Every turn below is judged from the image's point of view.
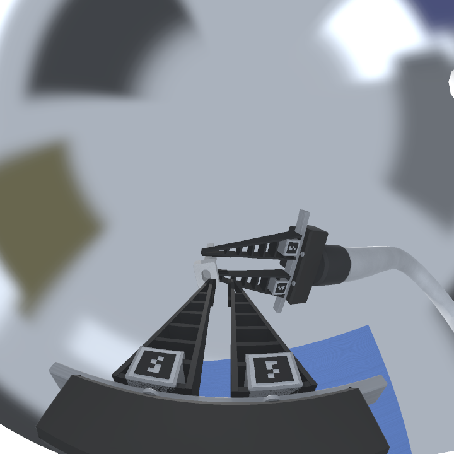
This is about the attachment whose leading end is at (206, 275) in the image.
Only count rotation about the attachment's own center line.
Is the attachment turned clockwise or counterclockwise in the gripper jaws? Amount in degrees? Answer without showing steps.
19° counterclockwise
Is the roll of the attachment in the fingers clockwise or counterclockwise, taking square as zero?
counterclockwise
